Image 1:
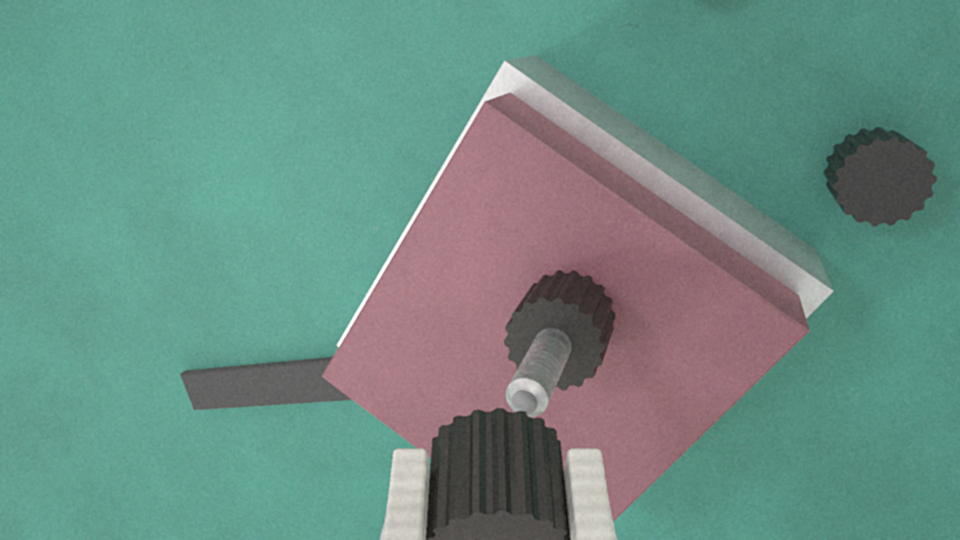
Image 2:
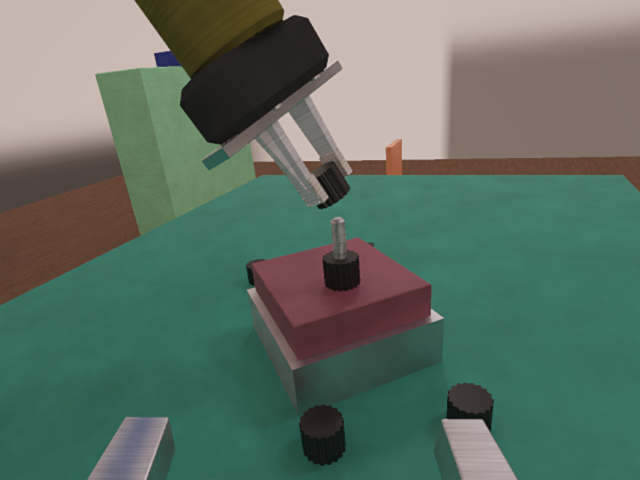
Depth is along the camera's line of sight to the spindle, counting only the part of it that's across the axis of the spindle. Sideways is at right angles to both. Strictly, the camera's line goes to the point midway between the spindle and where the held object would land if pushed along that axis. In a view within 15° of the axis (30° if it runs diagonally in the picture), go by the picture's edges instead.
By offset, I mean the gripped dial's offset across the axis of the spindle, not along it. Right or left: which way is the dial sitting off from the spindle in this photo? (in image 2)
left
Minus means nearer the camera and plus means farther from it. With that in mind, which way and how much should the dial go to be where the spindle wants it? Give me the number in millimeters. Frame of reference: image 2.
-3.1 mm
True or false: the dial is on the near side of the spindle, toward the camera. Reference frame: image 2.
False
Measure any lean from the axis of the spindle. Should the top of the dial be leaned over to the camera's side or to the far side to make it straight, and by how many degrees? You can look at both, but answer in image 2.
To the far side, 2 degrees.
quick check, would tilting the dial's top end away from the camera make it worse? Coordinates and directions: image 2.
no
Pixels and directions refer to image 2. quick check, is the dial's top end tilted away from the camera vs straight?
no
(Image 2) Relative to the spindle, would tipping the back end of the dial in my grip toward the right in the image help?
Yes
